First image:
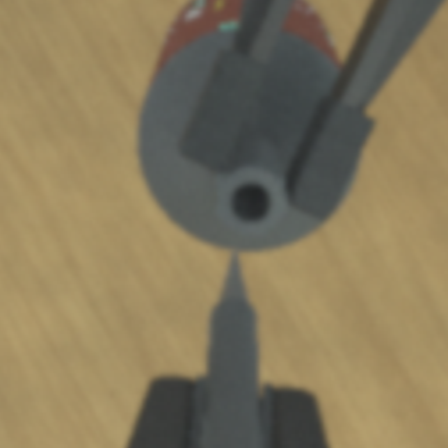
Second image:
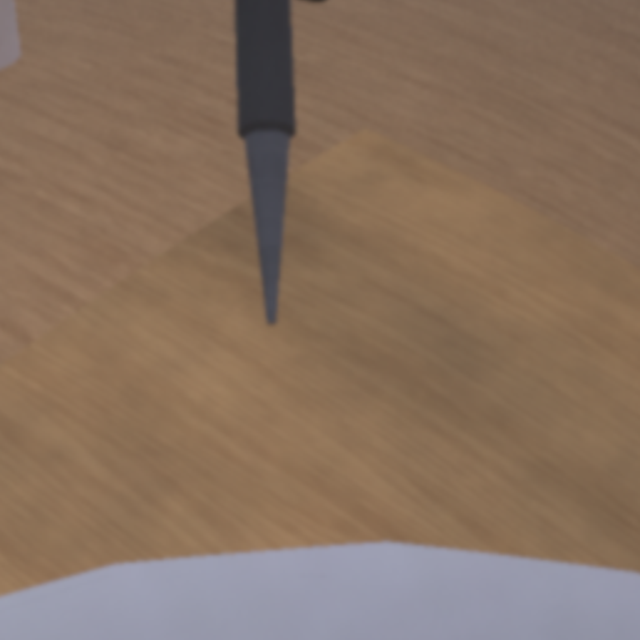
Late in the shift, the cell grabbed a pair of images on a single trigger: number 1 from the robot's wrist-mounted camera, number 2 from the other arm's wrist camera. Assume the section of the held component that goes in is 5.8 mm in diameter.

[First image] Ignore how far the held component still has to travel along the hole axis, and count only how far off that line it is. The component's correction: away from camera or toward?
Away from the camera.

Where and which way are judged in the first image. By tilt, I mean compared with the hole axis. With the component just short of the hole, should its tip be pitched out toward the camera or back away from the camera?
Back away from the camera

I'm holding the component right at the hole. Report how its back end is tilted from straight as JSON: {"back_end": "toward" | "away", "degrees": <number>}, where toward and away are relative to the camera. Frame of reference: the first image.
{"back_end": "away", "degrees": 2}

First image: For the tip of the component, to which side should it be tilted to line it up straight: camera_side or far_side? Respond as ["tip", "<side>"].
["tip", "far_side"]

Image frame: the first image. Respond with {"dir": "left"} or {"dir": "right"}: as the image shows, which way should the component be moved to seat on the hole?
{"dir": "right"}

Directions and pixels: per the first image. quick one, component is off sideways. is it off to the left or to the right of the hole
to the left
